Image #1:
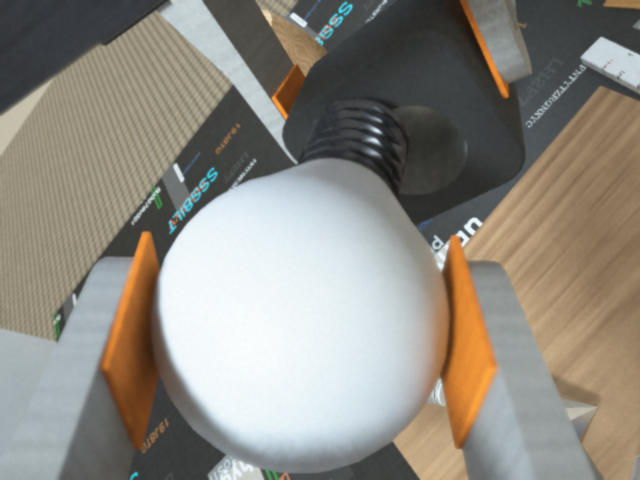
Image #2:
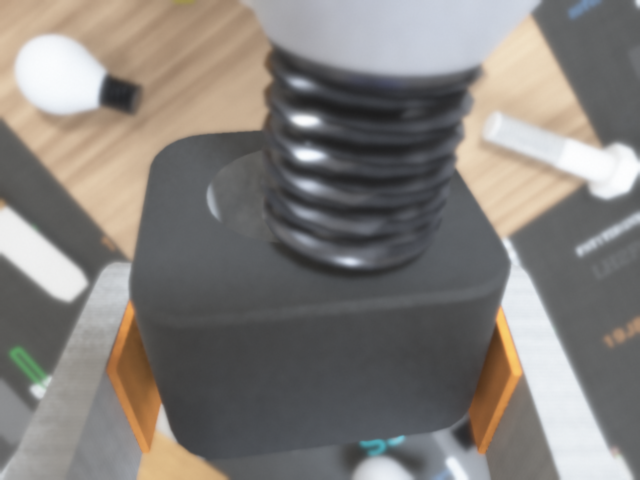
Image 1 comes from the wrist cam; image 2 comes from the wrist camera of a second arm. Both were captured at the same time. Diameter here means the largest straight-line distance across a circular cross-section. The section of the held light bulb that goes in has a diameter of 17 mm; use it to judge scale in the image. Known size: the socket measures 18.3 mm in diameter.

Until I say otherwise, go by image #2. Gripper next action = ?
Swing the held light bulb's tail end 5° left, pivoting on its leading end. Shift the held light bulb 6 mm left and 8 mm away from the camera. Then push it straight in.
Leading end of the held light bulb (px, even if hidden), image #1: (361, 138)
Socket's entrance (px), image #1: (413, 153)
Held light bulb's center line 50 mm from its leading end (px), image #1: (272, 402)
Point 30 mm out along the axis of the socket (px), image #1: (397, 275)
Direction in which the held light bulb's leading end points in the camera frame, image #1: [0.25, -0.70, 0.67]
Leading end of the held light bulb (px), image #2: (350, 215)
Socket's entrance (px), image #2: (293, 188)
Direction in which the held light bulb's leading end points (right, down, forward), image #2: [-0.08, 0.79, 0.61]
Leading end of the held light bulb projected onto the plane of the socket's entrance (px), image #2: (349, 232)
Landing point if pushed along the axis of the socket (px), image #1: (363, 131)

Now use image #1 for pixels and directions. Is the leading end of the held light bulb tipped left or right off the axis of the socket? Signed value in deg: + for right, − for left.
3
